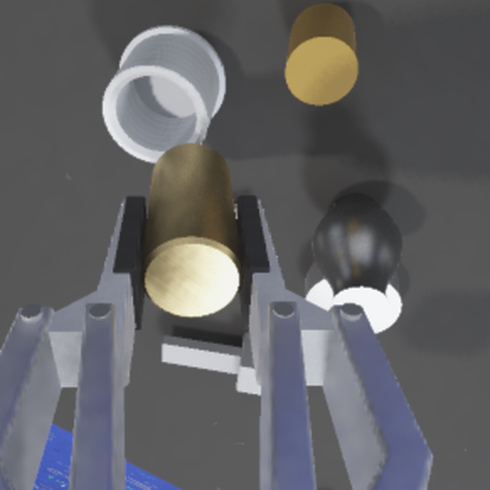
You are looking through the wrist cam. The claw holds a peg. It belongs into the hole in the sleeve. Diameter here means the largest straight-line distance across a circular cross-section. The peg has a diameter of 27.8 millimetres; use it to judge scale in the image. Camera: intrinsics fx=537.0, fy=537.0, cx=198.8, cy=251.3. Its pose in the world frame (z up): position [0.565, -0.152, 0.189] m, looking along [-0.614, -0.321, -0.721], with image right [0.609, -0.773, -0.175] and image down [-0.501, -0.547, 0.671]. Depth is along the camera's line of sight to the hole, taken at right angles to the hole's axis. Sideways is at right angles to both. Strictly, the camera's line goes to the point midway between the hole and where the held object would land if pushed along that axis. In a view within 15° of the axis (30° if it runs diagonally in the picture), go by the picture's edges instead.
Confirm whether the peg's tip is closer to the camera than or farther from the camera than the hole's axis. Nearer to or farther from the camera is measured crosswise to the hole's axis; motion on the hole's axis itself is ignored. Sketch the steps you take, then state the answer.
Tip at (191, 177), hole at (154, 118)
Gap along the axis ≈ 4.9 mm
Pushed straight in, it lands at (193, 169)
Its miss has a component of 32.4 px farther from the camera
Scale that way ≈ 2.39 px/mm
Offset = 32.4 / 2.39 = 13.6 mm
So: farther
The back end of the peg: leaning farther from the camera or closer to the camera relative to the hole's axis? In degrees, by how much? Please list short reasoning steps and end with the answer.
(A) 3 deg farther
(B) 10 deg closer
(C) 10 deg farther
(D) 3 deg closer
Tip at (191, 177)
50 mm back along its center line: (191, 263)
If it were straight, that would be at (159, 276)
The difference has a component of 20.8 px closer to the camera
At about 2.44 px/mm, that's 20.8 / 2.44 = 8.5 mm
Its back end leans asin(8.5 / 50) = 10° that way, so its tip points farther from the camera
So: B
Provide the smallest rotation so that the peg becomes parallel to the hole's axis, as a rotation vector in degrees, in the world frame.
[-4, -12, 0]
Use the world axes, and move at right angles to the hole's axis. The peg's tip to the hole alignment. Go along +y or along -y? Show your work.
Move right ≈ -19.4 mm, along [0.31, -0.95, 0.00]
Move farther from the camera ≈ -13.5 mm, along [-0.95, -0.31, 0.00]
y: -19.4 × -0.95 + -13.5 × -0.31 = 22.6 mm
So: +y
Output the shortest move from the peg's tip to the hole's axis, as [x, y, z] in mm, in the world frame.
[6.8, 22.6, 0.0]
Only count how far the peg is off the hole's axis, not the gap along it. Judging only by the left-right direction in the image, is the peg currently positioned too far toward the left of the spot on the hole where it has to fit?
No
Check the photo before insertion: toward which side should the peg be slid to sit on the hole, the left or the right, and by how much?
The left, 19.4 mm
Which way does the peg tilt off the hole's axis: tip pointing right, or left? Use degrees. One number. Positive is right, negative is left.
-8
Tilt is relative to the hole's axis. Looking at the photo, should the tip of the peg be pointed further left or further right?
It should be pointed further right.
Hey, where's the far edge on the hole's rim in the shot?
(143, 150)
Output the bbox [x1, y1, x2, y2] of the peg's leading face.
[156, 145, 226, 207]
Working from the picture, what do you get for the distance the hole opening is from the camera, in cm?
18.9 cm
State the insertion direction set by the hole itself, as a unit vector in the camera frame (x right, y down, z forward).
[0.17, -0.67, 0.72]
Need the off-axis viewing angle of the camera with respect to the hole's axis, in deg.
32
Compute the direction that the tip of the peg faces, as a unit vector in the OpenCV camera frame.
[-0.01, -0.59, 0.80]
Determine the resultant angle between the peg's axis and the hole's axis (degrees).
13
